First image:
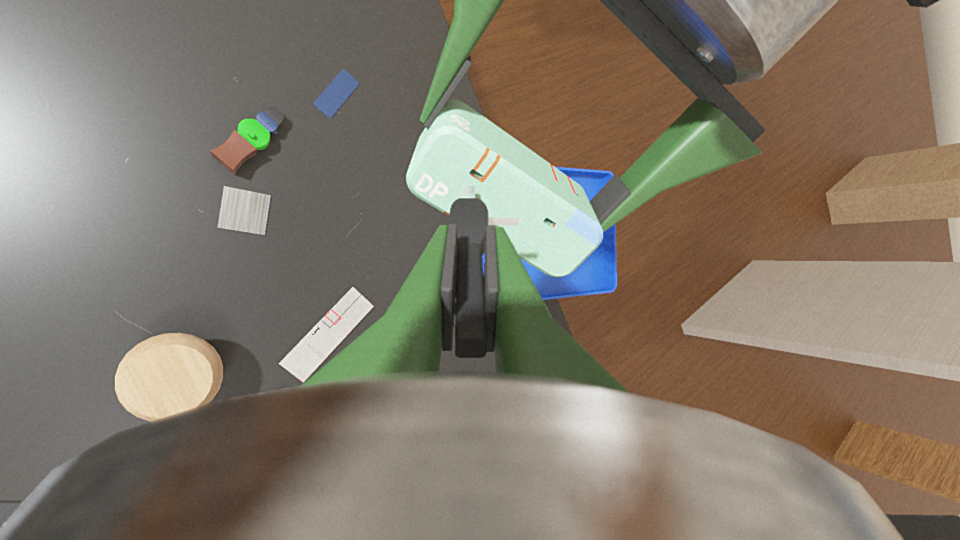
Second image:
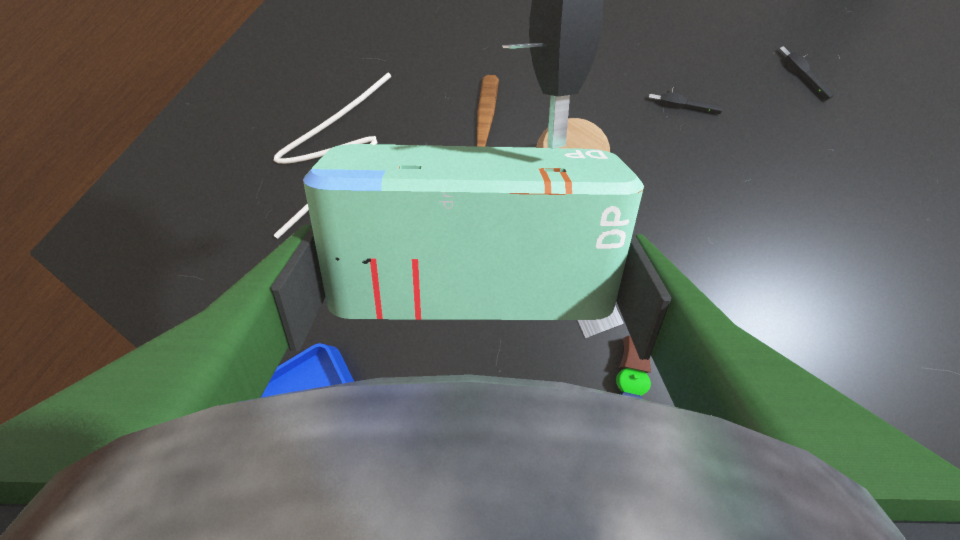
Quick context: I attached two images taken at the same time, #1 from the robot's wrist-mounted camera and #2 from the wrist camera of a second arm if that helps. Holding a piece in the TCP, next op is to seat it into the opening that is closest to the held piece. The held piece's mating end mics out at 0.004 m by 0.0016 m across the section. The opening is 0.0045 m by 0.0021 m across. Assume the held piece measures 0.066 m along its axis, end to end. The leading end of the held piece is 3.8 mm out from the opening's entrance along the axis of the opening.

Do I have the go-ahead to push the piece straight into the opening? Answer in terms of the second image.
No. Tilt the piece's rear end 3 degrees right, pivoting on its tip. Twist it 33 degrees clockwise, as seen from its rear end. Shift the piece 3.7 mm closer to the camera. Then push it straight in.
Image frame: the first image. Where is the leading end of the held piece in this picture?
(468, 188)
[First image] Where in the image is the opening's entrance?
(476, 174)
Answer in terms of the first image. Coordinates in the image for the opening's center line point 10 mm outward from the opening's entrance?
(476, 188)
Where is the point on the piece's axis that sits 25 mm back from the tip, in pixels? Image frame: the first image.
(468, 231)
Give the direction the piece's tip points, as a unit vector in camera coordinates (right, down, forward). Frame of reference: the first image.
[-0.03, -0.61, 0.79]
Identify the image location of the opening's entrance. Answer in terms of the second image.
(555, 170)
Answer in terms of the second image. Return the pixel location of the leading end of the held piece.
(556, 146)
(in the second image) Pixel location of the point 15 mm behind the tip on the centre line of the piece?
(562, 68)
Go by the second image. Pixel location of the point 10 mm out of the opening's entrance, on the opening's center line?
(561, 120)
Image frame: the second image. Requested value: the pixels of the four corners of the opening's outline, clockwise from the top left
(543, 168), (564, 168), (566, 171), (545, 171)
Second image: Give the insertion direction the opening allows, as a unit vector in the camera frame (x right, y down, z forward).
[-0.03, 0.85, 0.53]
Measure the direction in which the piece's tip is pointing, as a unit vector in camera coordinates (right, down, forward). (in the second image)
[0.02, 0.86, 0.51]
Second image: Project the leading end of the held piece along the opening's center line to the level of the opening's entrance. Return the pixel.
(554, 164)
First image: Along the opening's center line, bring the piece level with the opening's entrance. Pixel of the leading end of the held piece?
(468, 183)
